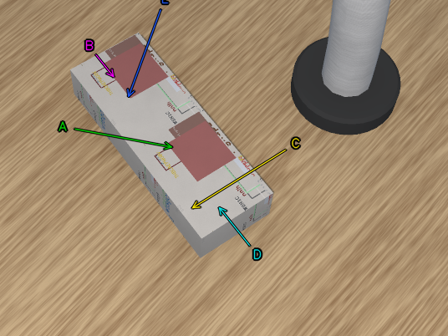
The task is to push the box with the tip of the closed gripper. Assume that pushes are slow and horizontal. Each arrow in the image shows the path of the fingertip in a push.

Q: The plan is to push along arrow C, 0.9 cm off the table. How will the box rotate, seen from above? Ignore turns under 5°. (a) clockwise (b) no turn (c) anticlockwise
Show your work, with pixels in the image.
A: The push goes from [285, 149] to [192, 207].
In the image, it goes mostly left.
The center of mass is at [168, 140]. Projected to the push's height, it's at [168, 146].
The push's line passes below the center of mass.
Pushing left, below the center of mass, turns it clockwise.
Answer: a
